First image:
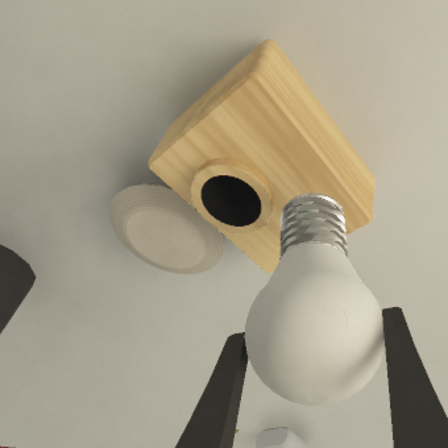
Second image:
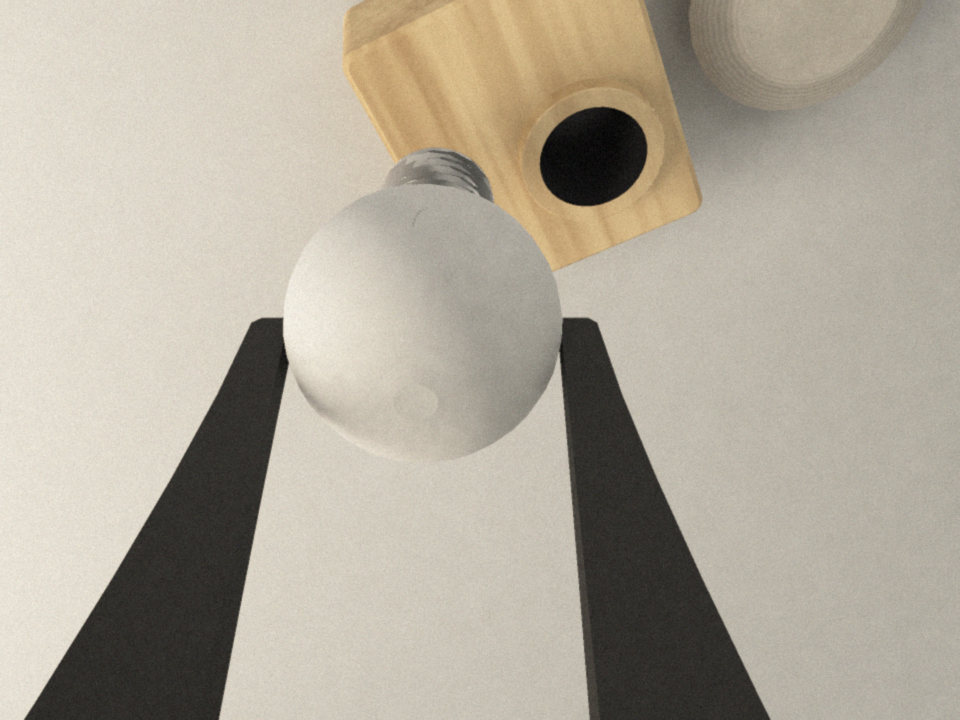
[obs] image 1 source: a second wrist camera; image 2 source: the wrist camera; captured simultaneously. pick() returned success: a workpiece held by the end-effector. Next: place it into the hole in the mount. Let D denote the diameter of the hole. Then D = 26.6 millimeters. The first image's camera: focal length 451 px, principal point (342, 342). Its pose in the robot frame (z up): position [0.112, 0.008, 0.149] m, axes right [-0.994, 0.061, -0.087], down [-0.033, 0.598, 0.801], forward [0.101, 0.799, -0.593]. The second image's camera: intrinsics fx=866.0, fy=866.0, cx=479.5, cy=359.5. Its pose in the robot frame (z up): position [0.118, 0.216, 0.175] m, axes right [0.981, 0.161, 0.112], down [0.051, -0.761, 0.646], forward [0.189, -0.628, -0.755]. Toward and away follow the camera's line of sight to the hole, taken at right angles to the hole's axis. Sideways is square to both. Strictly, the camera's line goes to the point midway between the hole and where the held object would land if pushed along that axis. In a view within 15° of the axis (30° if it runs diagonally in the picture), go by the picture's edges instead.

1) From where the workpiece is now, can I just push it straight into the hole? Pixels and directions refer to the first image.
Not yet. Tilt the workpiece's rear end 9.8° left and 3.2° closer to the camera, pivoting on its leading end. Shift the workpiece 33.3 mm left and 20.9 mm farther from the camera. Then guide it straight in.
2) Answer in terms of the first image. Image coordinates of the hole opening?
(231, 202)
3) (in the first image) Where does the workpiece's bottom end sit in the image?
(312, 216)
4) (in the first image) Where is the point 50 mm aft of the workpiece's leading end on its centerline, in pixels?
(315, 322)
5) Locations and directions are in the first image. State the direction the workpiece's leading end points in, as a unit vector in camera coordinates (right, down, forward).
[-0.05, -0.86, 0.50]
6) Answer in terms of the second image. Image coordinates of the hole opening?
(593, 158)
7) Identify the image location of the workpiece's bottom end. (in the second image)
(437, 200)
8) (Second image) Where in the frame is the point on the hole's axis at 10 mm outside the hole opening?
(602, 178)
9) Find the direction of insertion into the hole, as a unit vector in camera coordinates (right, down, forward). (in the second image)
[-0.11, -0.65, 0.75]
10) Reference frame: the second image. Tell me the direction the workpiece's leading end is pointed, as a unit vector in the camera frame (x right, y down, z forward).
[0.00, -0.54, 0.84]
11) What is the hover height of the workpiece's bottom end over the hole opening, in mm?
16.8 mm
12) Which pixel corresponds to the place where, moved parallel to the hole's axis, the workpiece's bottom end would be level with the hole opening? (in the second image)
(432, 164)
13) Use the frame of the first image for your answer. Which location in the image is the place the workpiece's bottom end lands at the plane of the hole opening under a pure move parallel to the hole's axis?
(317, 191)
